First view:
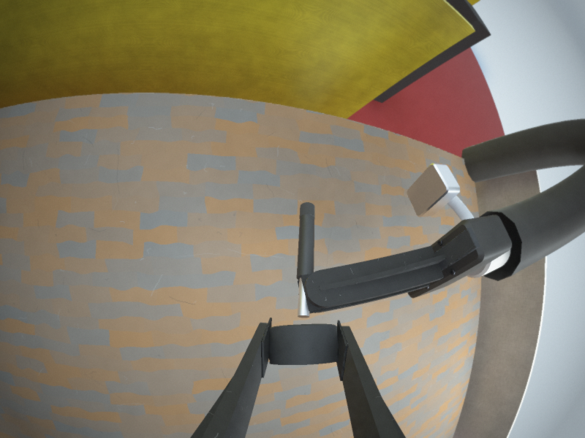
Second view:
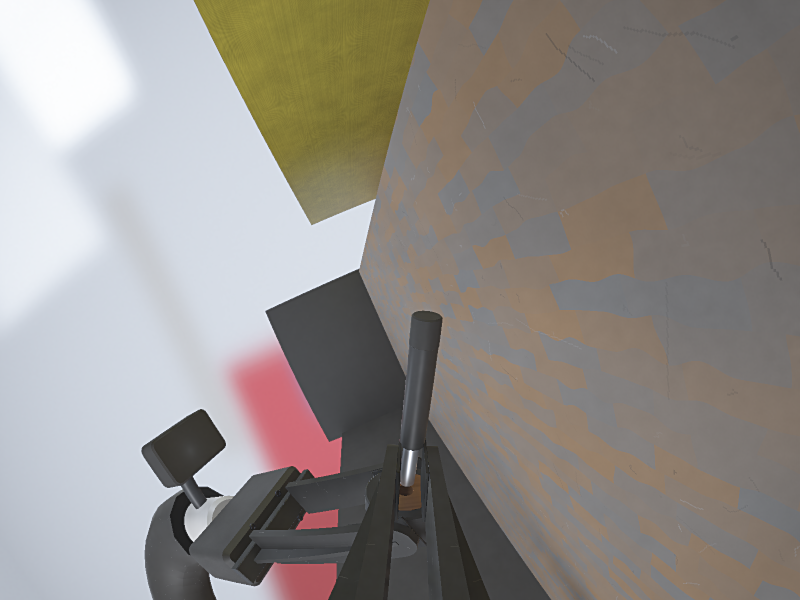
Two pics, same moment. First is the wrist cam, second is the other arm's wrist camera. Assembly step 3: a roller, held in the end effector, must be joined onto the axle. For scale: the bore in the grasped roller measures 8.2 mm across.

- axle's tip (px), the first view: (303,316)
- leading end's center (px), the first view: (303,327)
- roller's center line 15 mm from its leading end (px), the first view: (303,352)
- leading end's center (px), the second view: (405,490)
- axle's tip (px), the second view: (406,481)
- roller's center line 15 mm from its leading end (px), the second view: (404,510)
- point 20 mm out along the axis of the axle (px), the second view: (403,506)
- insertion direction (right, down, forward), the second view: [0.08, -0.96, -0.29]
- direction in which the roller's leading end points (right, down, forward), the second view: [0.00, -0.98, -0.19]
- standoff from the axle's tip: 6.9 mm
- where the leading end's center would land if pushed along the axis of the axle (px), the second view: (406,481)
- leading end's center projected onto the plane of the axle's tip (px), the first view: (303,316)

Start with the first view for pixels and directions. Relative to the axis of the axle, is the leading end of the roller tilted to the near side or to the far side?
near side

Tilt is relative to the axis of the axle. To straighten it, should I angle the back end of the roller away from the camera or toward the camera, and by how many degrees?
Toward the camera, 5 degrees

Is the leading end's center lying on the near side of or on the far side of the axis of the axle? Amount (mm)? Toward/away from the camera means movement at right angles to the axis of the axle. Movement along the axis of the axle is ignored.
0.0 mm

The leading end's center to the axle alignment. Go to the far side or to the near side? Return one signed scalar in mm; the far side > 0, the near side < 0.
0.0

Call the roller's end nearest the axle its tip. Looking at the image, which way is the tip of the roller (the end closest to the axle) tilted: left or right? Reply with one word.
left

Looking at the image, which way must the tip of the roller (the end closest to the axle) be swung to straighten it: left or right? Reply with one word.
right
